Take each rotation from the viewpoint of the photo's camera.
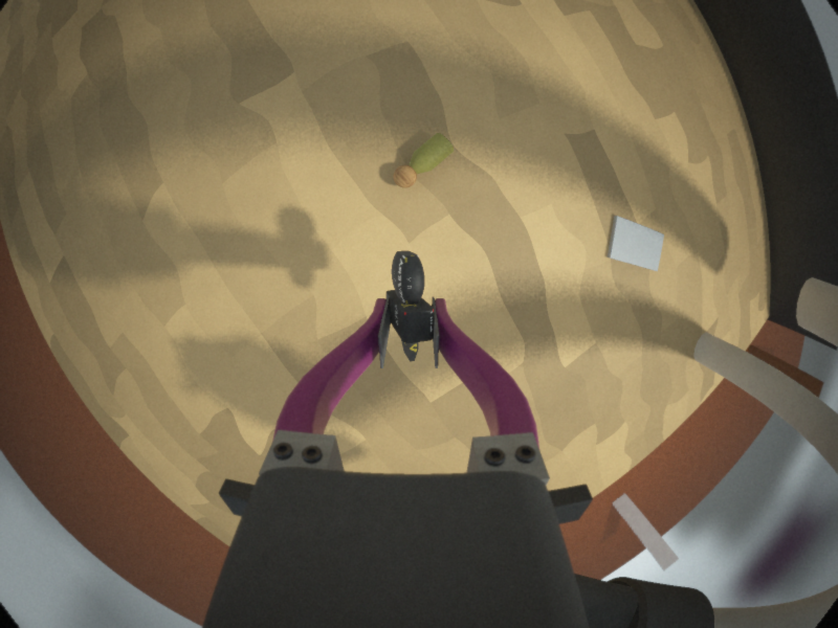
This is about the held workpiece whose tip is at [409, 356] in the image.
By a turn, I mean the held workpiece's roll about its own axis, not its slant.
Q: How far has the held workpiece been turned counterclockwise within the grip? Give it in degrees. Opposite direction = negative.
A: 17.0
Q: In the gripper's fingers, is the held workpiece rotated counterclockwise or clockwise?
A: counterclockwise
